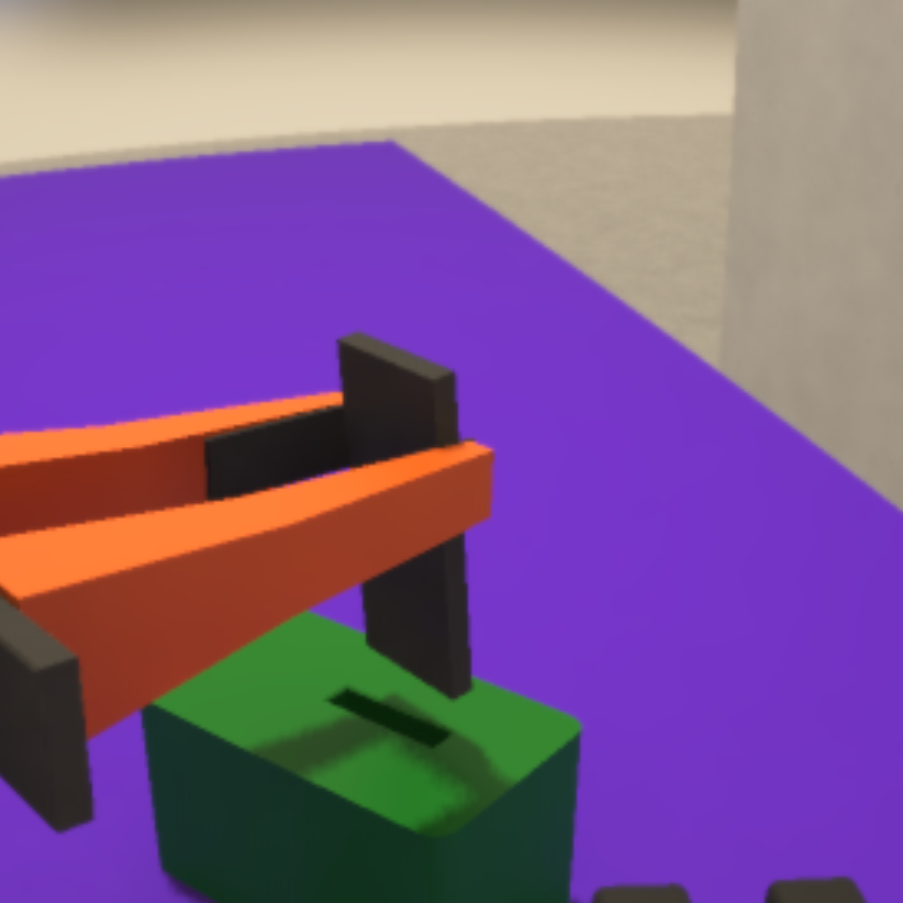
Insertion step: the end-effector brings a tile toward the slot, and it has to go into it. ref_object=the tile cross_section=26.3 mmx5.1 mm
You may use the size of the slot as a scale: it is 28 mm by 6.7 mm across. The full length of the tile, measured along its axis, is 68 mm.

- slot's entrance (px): x=388, y=715
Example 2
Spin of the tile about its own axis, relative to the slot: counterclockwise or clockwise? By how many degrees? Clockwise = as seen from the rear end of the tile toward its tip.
11 degrees clockwise
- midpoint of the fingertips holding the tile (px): x=420, y=449
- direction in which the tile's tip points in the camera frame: [0.08, 0.84, 0.54]
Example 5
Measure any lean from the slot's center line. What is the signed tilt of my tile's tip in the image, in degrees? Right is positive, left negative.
3°
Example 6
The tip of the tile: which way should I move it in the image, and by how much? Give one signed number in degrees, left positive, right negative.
3°
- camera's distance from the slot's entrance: 30.3 cm
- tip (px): x=418, y=667
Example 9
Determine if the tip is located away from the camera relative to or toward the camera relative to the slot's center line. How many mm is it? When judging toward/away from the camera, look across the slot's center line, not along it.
1.3 mm toward
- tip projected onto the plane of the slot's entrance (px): x=418, y=718
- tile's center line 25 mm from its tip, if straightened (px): x=417, y=555
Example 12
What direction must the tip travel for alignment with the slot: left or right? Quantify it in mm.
6.1 mm left
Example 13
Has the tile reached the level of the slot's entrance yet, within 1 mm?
no
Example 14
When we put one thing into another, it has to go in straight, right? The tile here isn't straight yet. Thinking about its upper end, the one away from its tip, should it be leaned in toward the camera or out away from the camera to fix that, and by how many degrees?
Out away from the camera, 5 degrees.
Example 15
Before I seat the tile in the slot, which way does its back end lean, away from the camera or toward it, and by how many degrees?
Toward the camera, by 5 degrees.
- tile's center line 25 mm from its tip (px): x=410, y=561
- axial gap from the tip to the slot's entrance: 12.0 mm
